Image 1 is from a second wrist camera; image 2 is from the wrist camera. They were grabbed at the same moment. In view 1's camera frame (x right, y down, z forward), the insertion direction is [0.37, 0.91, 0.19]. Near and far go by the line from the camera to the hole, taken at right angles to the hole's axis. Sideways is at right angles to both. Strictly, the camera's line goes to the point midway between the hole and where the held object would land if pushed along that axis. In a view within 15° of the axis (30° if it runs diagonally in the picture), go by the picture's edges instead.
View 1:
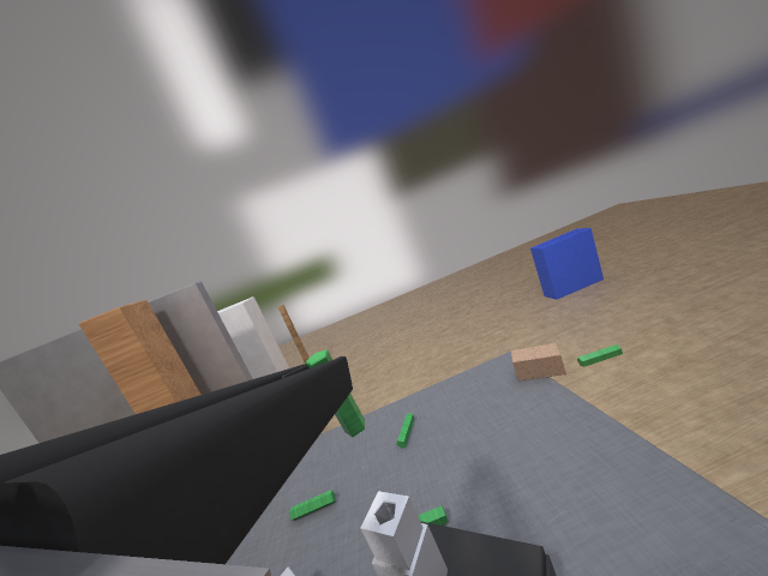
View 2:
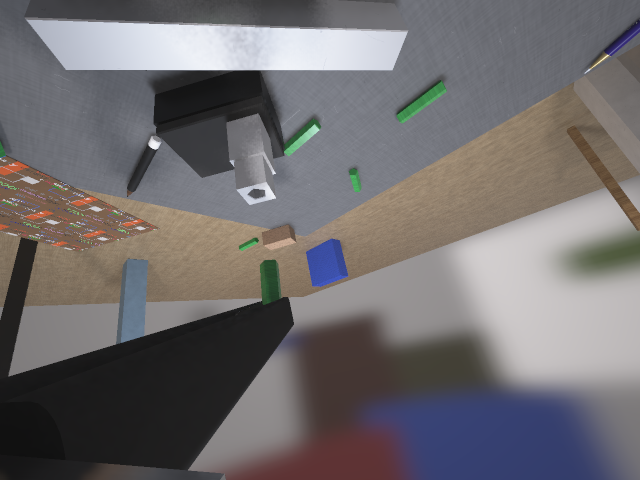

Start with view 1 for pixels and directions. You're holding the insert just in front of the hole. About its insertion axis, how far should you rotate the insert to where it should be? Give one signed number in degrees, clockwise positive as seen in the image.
+13.0°

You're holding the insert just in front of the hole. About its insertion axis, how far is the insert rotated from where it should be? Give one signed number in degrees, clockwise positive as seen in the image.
-13.0°

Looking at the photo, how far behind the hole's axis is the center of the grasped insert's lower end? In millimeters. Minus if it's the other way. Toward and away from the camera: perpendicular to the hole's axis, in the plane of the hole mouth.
4

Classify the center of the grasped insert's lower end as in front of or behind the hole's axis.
behind

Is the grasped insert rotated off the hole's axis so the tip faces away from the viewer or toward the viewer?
away

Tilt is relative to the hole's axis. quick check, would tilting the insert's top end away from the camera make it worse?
no

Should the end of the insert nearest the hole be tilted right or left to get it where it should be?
left

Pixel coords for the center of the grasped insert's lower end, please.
(356, 428)

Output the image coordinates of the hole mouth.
(385, 511)

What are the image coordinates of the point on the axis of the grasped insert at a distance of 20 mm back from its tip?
(339, 397)

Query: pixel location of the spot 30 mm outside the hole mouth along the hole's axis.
(362, 465)

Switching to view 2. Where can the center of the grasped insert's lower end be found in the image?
(269, 262)

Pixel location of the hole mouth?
(257, 194)

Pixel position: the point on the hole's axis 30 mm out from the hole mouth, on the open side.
(262, 235)

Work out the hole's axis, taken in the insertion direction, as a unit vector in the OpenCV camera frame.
[-0.19, -0.92, 0.35]

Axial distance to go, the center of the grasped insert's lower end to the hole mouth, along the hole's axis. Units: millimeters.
46 mm

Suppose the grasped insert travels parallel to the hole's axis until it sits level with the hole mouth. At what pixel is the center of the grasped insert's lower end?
(260, 198)

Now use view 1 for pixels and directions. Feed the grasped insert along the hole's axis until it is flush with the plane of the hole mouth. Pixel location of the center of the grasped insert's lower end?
(390, 500)

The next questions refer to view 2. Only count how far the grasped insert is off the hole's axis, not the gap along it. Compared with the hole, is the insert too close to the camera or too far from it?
Too far

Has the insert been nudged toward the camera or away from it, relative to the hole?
Away from it
